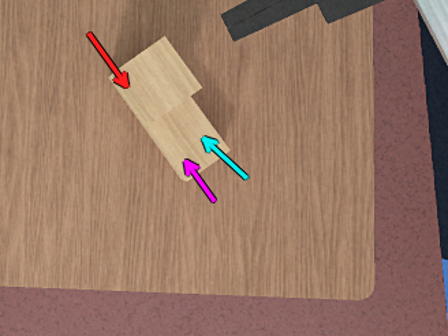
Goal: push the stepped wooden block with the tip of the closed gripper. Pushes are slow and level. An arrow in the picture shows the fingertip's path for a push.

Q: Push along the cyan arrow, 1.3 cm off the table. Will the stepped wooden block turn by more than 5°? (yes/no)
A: no
